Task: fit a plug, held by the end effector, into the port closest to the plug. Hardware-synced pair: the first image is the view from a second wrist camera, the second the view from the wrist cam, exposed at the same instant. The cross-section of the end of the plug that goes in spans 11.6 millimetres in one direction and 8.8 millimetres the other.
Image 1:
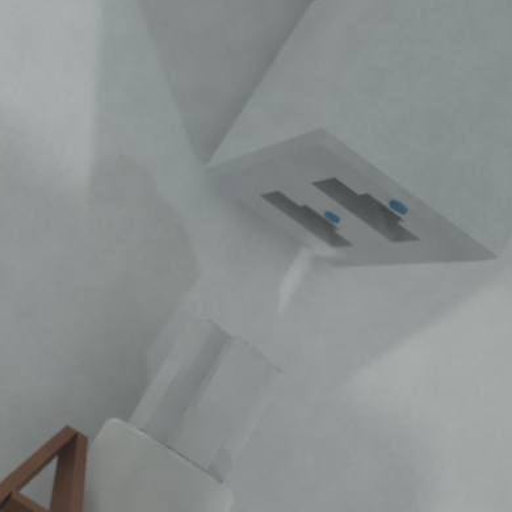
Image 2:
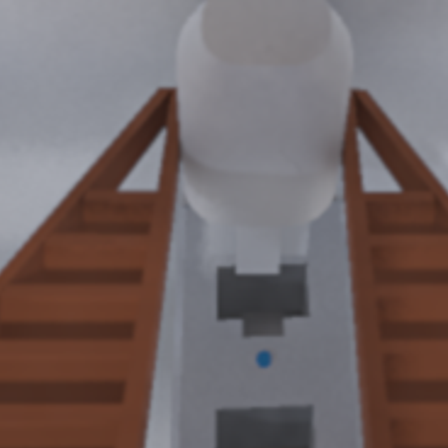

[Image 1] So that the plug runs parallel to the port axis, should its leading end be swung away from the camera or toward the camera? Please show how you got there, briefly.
If it were straight, the plug would be seen about 82° from end-on
It's seen about 80° from end-on
Its tail end leans 82 - 80 = 2° toward the camera, so its leading end points away from the camera
Answer: Toward
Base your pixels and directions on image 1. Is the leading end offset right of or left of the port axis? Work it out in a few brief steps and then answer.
Leading end at [237, 345], port at [306, 220]
Gap along the axis ≈ 17.8 mm
Pushed straight in, it lands at [311, 223]
Its miss has a component of 6.0 px right
Scale that way ≈ 8.04 px/mm
Offset = 6.0 / 8.04 = 0.7 mm
Answer: Right
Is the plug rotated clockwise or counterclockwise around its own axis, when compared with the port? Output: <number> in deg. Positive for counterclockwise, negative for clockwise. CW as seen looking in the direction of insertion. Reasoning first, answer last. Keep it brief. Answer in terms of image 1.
Across its leading end, its midline runs from [199, 319] to [274, 371]
Matched to the port, that would run from [199, 319] to [275, 371]
So it's rolled about 2° clockwise
Answer: -2
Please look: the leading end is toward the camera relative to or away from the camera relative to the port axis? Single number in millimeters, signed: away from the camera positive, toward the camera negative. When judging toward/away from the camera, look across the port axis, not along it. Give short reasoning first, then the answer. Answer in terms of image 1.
Image 1: leading end at [237, 345], port at [306, 220]
Image 2: leading end at [258, 228], port at [262, 291]
Let g be the gap along the axis, d the offset away from image 1's camera, and s the offset to the right in image 1
s ≈ 0.7 mm
In image 1 it looks 17.3 mm out along the axis: 0.97 g + 0.25 d = 17.3
In image 2 it looks 6.9 mm out along the axis: 0.39 g + 0.87 d - 0.31 s = 6.9
Solving: g = 17.8 mm, d = 0.2 mm
Answer: 0.2
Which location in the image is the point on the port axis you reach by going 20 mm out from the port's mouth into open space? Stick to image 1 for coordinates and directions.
[223, 357]
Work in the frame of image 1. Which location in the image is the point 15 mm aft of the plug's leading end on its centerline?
[172, 455]
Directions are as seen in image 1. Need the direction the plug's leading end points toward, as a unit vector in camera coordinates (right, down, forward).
[0.52, -0.80, 0.31]
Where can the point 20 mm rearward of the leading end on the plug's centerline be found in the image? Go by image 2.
[261, 152]
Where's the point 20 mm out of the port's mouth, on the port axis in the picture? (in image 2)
[265, 220]
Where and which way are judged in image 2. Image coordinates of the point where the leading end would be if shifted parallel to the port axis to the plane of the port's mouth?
[256, 290]
